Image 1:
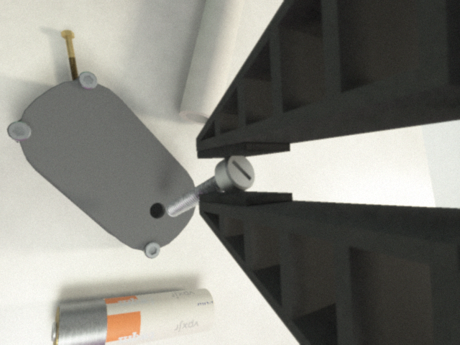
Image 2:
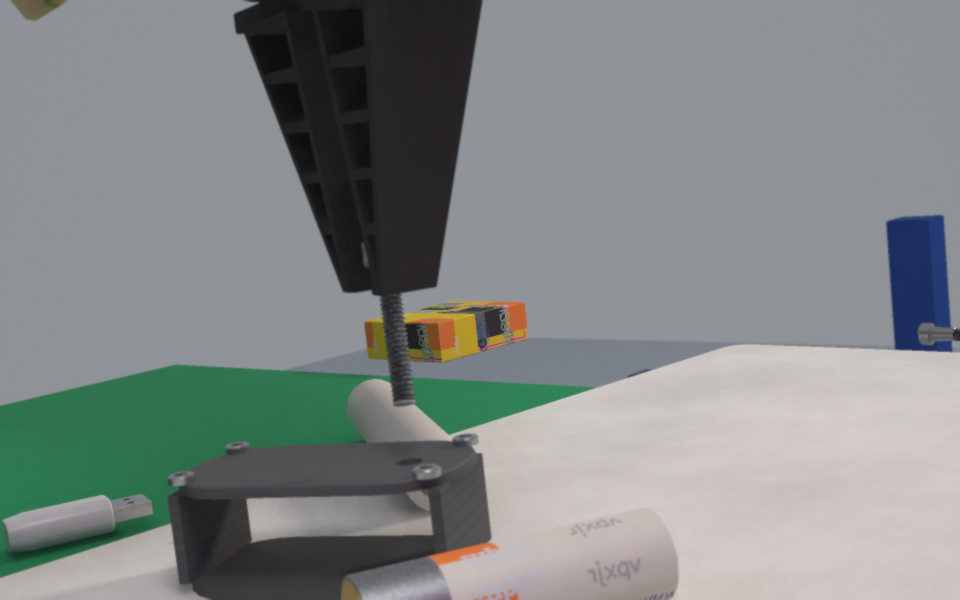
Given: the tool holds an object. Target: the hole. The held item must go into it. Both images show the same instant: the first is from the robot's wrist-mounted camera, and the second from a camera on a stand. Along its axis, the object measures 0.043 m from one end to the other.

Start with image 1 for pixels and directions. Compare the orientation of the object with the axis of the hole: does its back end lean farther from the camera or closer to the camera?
farther
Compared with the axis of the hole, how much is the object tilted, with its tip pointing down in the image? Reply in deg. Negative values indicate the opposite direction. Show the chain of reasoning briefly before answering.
Tip at x=172, y=209
30 mm back along its center line: x=216, y=184
If it were straight, that would be at x=209, y=216
The difference has a component of 33.2 px up in the image
At about 3.17 px/mm, that's 33.2 / 3.17 = 10.5 mm
Its back end leans asin(10.5 / 30) = 20° that way, so its tip points down in the image
=> 20
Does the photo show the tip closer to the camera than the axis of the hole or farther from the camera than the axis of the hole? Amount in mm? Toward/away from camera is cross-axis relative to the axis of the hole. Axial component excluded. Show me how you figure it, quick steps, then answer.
Image 1: tip at x=172, y=209, hole at x=157, y=210
Image 2: tip at x=404, y=404, hole at x=408, y=461
Let g be the gap along the axis, d the offset away from image 1's camera, and s the offset downward in image 1
s ≈ -1.6 mm
In image 1 it looks 5.5 mm out along the axis: 0.34 g + 0.94 d + 0.02 s = 5.5
In image 2 it looks 14.1 mm out along the axis: 0.97 g + 0.04 d - 0.23 s = 14.1
Solving: g = 14.1 mm, d = 0.8 mm
=> 0.8 mm farther
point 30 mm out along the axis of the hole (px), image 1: x=186, y=217
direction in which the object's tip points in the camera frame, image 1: [-0.61, 0.36, 0.71]
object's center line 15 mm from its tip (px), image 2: x=396, y=345
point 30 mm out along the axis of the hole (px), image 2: x=394, y=342
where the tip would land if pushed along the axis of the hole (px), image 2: x=410, y=459
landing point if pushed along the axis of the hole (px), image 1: x=160, y=207
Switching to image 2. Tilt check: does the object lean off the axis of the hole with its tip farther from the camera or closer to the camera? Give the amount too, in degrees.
21° closer
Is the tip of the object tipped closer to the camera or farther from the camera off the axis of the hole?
closer
